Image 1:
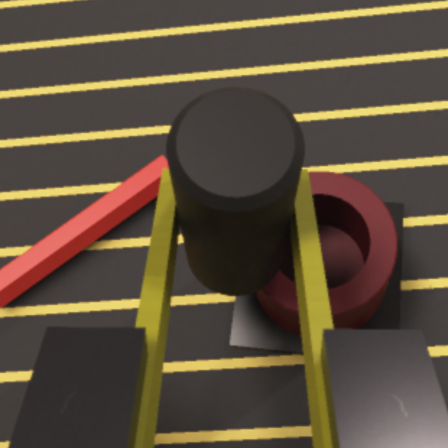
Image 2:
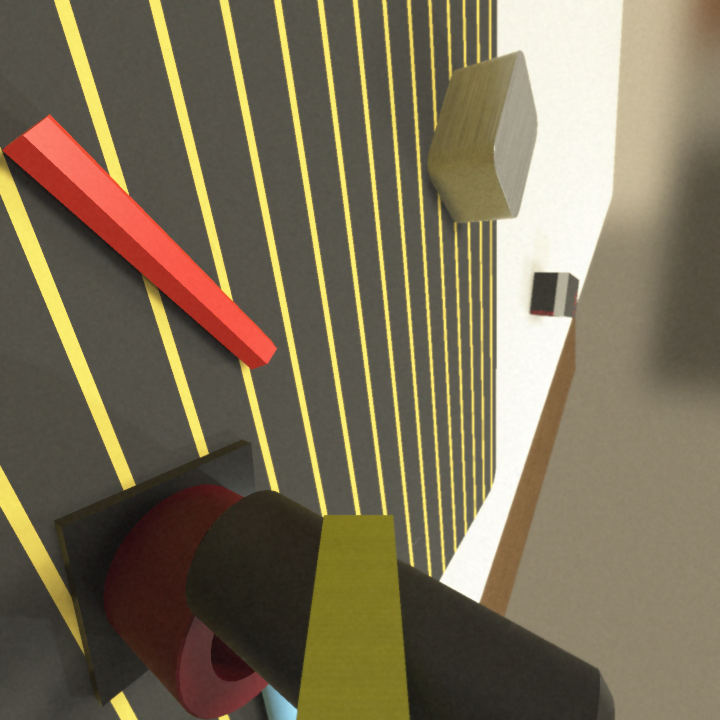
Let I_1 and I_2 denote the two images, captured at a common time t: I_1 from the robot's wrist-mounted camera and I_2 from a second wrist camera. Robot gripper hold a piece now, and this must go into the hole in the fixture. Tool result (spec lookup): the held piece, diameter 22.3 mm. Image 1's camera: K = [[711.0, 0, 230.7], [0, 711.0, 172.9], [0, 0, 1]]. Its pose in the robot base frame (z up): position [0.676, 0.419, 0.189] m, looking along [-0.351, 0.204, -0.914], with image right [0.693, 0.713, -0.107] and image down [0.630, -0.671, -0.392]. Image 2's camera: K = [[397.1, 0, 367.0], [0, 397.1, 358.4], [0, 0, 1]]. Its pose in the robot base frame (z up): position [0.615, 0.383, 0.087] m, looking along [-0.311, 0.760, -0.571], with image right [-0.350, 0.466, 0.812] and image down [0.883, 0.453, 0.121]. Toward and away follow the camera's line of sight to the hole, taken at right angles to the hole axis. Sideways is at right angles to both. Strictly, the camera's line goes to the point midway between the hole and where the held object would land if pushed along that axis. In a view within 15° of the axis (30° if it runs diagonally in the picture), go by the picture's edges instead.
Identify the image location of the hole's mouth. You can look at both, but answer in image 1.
(319, 240)

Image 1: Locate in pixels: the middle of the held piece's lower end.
(234, 250)

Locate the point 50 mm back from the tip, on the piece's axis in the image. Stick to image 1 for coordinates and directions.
(235, 157)

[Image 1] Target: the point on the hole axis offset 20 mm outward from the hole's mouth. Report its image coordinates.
(320, 210)

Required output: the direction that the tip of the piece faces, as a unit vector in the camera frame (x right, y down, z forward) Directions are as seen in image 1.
[0.00, 0.41, 0.91]

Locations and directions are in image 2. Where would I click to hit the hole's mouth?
(262, 615)

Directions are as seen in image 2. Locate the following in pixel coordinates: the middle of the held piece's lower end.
(238, 547)

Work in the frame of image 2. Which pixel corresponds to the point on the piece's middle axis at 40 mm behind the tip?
(449, 697)

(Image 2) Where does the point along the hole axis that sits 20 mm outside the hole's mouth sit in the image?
(340, 673)

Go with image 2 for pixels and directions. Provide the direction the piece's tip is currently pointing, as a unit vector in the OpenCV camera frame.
[-0.83, -0.21, 0.52]

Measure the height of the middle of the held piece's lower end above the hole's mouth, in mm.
1.1 mm

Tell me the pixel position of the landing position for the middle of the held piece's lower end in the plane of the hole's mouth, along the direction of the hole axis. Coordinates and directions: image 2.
(234, 545)

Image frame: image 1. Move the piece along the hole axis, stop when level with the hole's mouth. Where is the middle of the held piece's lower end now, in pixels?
(235, 252)
